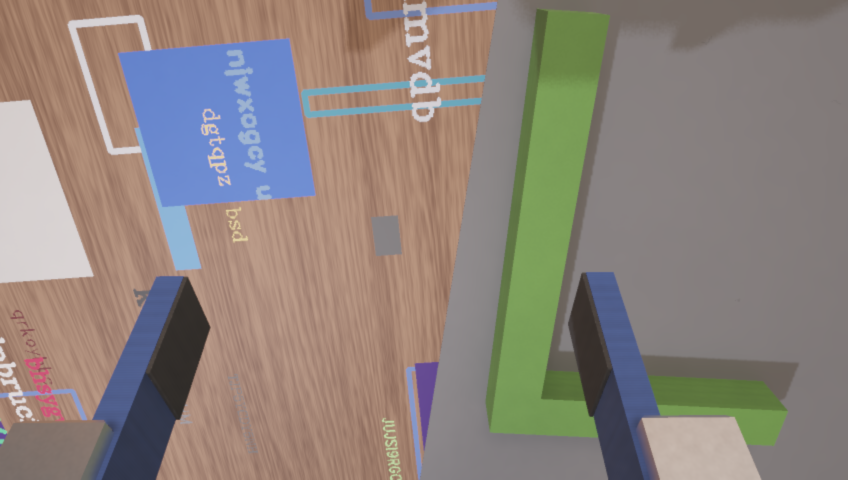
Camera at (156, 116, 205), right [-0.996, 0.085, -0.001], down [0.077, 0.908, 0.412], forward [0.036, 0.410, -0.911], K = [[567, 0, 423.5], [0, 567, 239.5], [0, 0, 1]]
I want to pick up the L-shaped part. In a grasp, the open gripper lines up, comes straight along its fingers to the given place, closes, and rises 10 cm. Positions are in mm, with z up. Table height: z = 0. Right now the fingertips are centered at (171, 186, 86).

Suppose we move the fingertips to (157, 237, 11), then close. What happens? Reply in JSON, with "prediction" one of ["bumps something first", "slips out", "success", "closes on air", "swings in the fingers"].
{"prediction": "success"}

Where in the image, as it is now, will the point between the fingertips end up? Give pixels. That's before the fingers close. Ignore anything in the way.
(446, 314)

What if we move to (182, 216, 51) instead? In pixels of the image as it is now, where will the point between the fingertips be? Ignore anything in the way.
(370, 331)

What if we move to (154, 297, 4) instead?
(462, 418)
